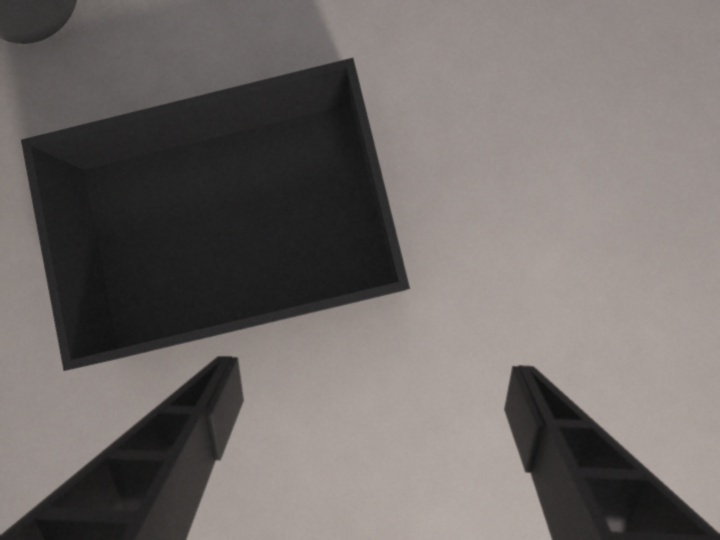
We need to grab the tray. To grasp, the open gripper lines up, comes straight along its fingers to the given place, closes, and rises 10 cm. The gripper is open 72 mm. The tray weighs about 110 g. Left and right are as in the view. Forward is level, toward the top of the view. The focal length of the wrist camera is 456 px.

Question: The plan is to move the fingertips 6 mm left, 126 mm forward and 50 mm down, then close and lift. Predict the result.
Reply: The fingers miss it, and close on air.

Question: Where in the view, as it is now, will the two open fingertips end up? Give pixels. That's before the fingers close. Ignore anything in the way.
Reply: (268, 40) and (448, 41)

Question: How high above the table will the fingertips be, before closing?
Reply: 62 mm

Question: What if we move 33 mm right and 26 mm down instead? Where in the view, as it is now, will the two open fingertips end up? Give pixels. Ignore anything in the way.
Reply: (365, 365) and (587, 372)

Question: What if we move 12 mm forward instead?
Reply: (242, 335) and (506, 343)

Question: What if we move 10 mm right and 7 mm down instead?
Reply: (281, 375) and (534, 383)

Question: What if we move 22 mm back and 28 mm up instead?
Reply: (201, 509) and (549, 524)
